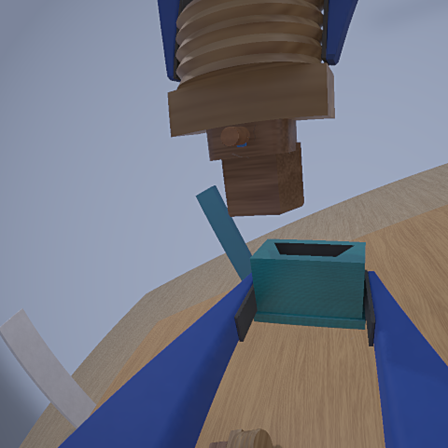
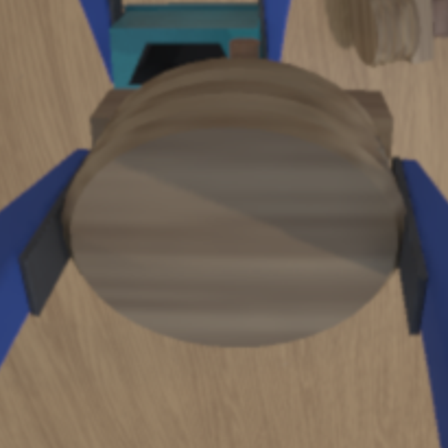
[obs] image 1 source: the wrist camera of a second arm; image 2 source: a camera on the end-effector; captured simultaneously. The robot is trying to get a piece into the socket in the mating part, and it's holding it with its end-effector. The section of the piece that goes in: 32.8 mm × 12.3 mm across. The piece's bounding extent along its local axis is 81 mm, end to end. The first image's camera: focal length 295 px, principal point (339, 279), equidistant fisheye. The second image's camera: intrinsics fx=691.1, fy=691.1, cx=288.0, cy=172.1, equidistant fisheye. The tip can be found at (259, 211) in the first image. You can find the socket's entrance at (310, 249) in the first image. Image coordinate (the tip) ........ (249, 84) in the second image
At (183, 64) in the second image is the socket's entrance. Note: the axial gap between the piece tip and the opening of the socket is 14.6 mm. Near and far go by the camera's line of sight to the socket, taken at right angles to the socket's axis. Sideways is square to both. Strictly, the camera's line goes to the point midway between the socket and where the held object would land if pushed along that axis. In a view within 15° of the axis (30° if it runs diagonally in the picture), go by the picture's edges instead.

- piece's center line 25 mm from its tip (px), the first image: (253, 146)
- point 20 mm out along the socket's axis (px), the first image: (309, 198)
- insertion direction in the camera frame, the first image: [-0.01, 0.89, 0.46]
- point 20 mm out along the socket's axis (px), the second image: (171, 87)
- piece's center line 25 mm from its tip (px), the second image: (245, 118)
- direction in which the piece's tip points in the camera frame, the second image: [-0.02, -0.42, 0.91]
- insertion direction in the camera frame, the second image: [0.02, -0.44, 0.90]
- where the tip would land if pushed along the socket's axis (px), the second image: (253, 67)
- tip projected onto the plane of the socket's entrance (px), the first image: (262, 246)
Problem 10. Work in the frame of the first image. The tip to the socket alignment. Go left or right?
right
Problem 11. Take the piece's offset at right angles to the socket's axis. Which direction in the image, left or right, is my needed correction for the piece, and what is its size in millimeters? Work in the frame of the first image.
Right, 18.7 mm
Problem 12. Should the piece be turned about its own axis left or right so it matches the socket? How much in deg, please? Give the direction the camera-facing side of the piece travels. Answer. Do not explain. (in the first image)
0°
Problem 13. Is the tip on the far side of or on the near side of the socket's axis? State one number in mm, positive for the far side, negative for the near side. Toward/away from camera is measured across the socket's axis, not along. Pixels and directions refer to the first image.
6.4
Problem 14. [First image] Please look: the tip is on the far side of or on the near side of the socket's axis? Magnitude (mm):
6.4 mm to the far side
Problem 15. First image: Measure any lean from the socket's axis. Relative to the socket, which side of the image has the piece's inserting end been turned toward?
Right
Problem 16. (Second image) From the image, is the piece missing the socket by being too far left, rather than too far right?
No
